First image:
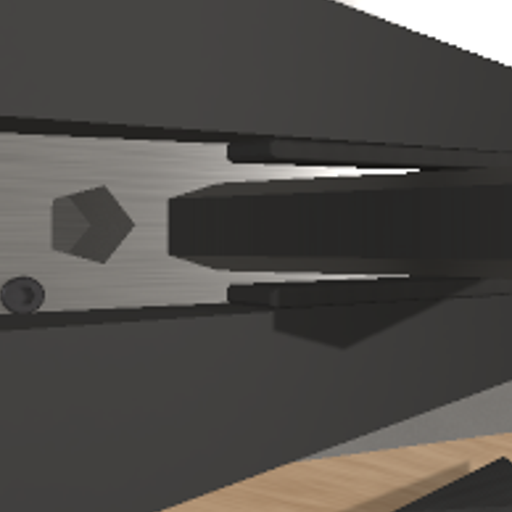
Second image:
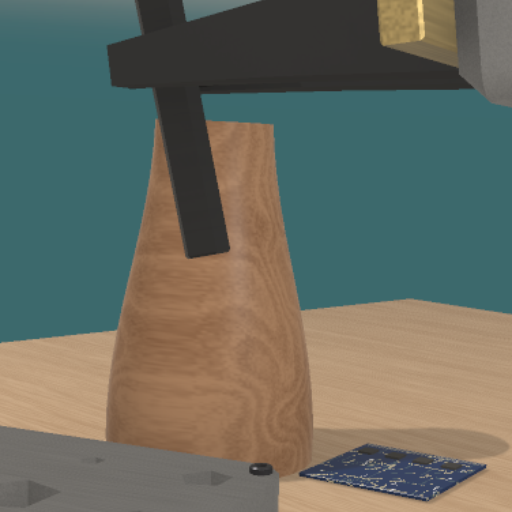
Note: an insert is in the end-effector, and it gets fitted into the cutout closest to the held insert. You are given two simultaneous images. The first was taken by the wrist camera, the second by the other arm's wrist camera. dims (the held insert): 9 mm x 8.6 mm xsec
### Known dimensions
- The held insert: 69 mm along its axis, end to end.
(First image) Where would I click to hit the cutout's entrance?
[90, 224]

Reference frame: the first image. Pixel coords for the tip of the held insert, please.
[202, 226]

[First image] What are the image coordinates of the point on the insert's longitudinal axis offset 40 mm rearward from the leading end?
[476, 223]

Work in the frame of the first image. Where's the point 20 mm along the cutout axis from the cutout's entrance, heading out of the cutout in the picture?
[130, 224]

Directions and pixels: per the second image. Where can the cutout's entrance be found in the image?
[205, 478]

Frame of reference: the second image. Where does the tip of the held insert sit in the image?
[207, 255]

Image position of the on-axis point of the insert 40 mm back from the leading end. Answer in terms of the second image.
[166, 48]

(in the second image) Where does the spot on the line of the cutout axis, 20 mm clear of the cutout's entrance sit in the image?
[207, 381]

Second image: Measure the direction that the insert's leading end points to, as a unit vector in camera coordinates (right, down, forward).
[0.17, 0.98, 0.12]

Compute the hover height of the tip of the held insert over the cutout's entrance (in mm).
45 mm

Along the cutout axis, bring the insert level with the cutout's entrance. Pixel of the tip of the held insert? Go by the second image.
[204, 477]

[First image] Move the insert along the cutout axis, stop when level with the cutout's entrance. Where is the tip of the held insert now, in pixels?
[94, 226]

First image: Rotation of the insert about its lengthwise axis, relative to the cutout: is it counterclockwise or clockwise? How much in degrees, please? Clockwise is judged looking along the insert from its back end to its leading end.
0°

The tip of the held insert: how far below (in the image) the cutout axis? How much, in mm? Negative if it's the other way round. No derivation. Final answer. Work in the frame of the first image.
0

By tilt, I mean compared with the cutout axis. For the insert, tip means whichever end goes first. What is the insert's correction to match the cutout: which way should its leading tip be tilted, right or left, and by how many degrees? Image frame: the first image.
Right, 13 degrees

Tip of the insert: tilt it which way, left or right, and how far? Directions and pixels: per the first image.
13° to the right

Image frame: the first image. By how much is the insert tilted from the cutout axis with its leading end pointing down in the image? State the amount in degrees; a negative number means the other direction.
+1

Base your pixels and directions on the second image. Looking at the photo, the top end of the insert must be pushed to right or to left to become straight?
right
